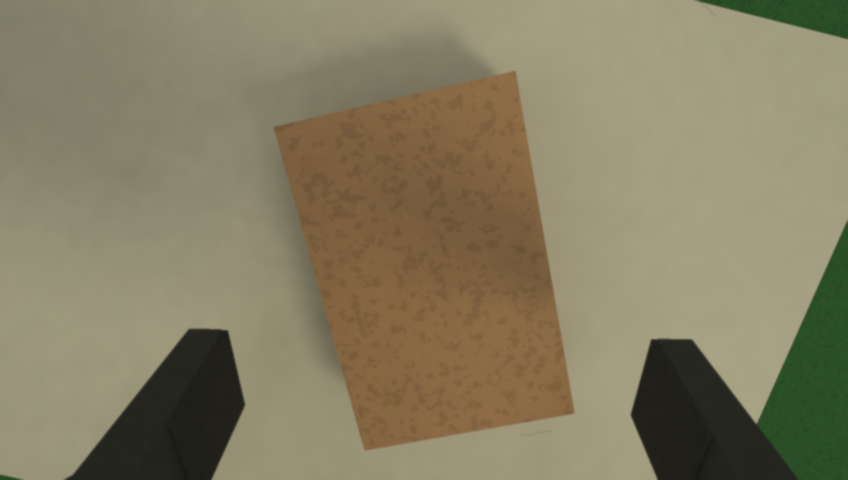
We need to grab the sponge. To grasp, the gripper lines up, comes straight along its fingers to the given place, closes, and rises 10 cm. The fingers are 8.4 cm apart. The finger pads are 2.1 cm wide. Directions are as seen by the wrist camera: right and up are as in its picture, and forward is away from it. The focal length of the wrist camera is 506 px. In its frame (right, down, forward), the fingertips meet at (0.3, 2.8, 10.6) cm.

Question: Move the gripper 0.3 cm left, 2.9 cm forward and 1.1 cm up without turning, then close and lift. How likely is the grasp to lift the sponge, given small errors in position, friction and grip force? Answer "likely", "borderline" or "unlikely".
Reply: borderline

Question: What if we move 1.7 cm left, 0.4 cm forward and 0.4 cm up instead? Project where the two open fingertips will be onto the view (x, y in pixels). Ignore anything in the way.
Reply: (168, 344) and (553, 353)

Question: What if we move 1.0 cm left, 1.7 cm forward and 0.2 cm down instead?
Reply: (223, 358) and (570, 366)

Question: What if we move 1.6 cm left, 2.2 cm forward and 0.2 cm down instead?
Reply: (205, 354) and (537, 362)

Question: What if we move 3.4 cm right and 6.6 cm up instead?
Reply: (400, 57) and (806, 59)
